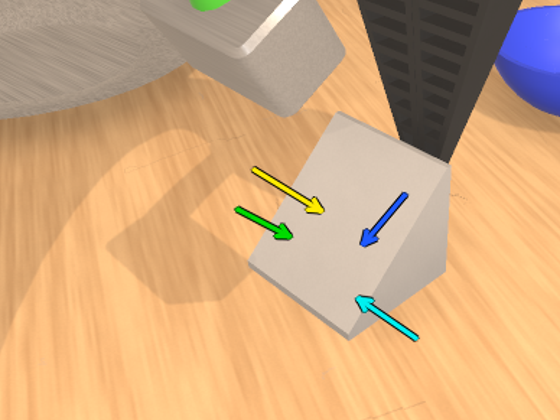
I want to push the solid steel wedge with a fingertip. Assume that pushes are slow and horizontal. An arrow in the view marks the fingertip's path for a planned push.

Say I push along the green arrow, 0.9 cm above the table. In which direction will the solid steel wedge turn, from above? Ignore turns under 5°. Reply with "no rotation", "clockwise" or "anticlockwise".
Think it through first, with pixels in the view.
The push goes from (237, 209) to (289, 236).
In the view, it goes mostly right.
The center of mass is at (359, 226). Projected to the push's height, it's at (360, 240).
The push's line passes below the center of mass.
Pushing right, below the center of mass, turns it counterclockwise.
Answer: anticlockwise
